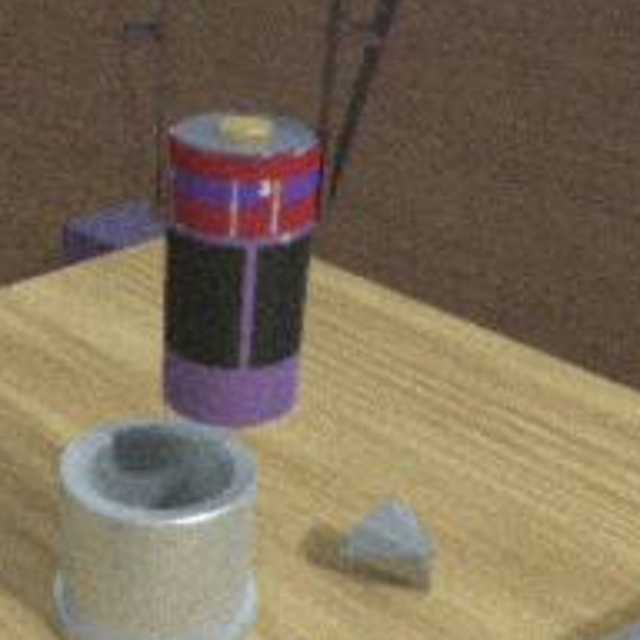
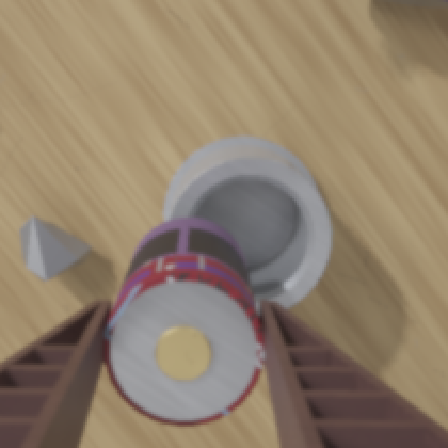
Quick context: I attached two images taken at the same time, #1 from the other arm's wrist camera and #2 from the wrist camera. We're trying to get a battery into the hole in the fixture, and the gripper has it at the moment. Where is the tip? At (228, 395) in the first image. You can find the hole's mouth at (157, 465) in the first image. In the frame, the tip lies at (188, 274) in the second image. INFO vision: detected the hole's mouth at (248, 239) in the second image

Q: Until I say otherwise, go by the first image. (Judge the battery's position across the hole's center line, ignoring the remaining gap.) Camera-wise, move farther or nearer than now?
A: Nearer
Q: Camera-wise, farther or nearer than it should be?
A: Farther
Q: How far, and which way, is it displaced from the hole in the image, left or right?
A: 13.4 mm right
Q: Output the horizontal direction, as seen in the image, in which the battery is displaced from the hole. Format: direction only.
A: right
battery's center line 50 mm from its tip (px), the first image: (244, 131)
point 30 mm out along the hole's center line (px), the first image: (160, 324)
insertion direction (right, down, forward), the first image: [-0.01, 0.79, 0.61]
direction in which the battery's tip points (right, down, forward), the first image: [-0.01, 0.79, 0.61]
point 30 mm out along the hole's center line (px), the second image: (257, 270)
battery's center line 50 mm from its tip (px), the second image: (183, 352)
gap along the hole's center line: 12.4 mm
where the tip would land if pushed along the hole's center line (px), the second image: (189, 261)
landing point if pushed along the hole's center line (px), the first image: (225, 449)
